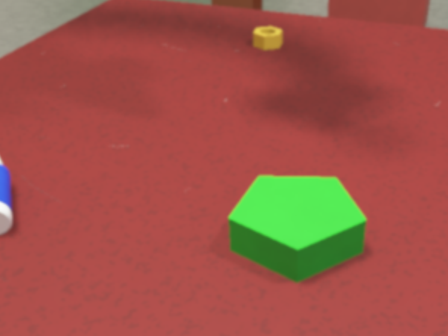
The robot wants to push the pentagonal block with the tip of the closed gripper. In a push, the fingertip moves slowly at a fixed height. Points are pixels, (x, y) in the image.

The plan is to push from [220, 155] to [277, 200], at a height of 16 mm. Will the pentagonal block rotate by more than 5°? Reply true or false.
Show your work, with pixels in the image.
In the image, it goes mostly right.
The center of mass is at [297, 222]. Projected to the push's height, it's at [297, 215].
The push's line passes through the center of mass.
Pushing right, through the center of mass, slides it with almost no turn.
Answer: false
